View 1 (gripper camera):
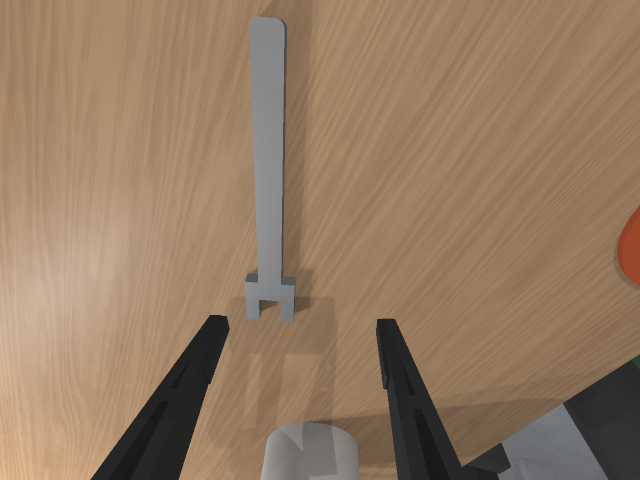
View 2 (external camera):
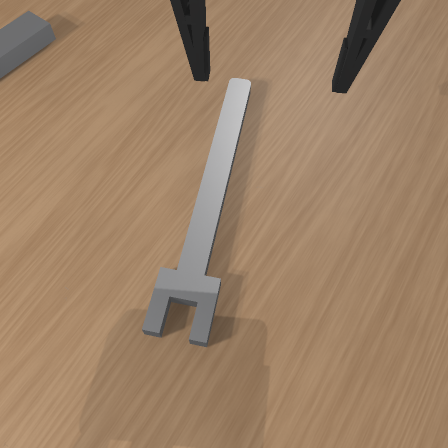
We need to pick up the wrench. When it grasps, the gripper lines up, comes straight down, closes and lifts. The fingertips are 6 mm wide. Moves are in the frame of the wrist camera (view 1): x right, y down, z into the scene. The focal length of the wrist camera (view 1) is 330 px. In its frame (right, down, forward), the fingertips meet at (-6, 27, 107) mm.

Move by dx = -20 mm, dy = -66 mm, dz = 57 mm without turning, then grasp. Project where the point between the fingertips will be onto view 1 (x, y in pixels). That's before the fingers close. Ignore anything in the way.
(268, 161)

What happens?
It's held firmly, and lifts cleanly.
